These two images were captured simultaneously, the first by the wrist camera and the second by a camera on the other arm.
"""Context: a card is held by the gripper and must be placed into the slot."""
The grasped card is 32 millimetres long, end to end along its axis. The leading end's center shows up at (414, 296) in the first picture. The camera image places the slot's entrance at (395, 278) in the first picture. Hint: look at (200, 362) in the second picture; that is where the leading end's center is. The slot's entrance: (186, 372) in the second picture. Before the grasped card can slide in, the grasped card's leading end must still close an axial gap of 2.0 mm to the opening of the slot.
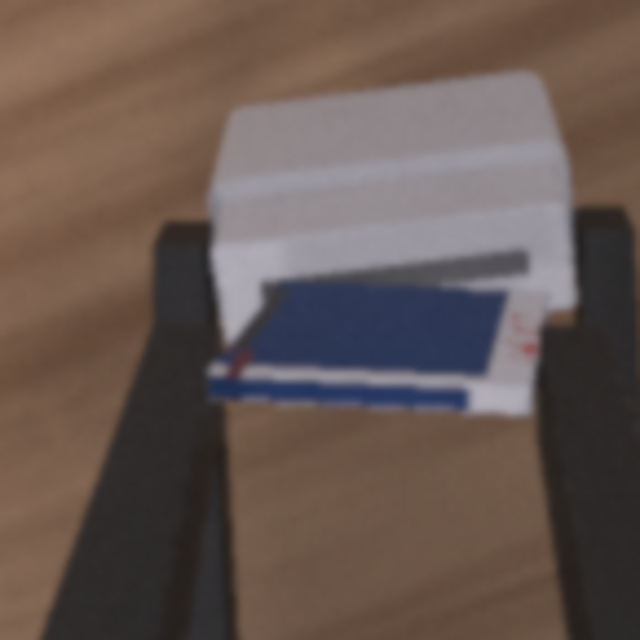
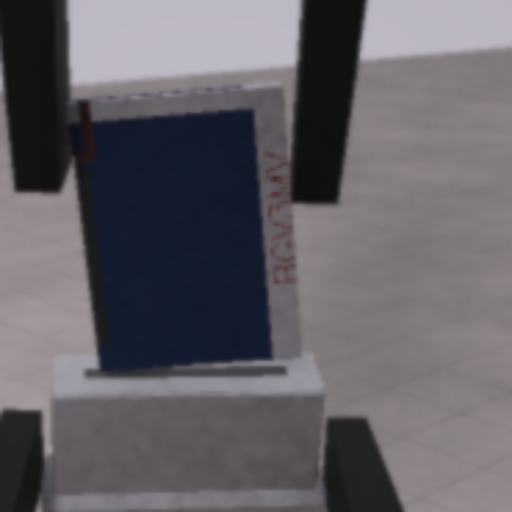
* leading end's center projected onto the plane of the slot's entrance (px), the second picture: (200, 377)
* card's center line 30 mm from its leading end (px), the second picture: (176, 110)
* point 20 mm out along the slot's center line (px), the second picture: (191, 217)

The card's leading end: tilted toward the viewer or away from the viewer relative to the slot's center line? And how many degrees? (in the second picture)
toward, 8.1°

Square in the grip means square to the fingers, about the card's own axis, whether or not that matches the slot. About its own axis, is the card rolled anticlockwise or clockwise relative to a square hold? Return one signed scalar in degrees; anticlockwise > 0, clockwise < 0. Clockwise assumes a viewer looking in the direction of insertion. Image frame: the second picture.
-0.6

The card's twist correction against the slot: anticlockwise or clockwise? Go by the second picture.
The twist correction is anticlockwise.
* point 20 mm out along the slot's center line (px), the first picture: (398, 364)
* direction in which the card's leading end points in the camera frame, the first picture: [0.10, -0.17, 0.98]
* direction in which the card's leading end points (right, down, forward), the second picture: [0.09, 0.95, 0.30]
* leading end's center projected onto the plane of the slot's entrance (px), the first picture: (413, 288)

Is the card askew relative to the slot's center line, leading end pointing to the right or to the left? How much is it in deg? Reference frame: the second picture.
right, 7.2°

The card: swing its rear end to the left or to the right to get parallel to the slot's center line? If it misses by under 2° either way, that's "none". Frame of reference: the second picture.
right
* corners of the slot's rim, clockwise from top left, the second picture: (84, 368), (285, 366), (289, 376), (84, 378)

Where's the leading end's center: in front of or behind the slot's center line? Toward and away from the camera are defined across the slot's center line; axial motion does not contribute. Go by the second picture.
in front

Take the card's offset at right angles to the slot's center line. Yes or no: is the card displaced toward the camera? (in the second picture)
Yes
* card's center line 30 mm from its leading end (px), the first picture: (371, 386)

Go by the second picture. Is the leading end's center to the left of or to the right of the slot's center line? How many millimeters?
right, 1.7 mm

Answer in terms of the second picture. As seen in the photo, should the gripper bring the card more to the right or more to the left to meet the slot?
It should bring it more to the left.
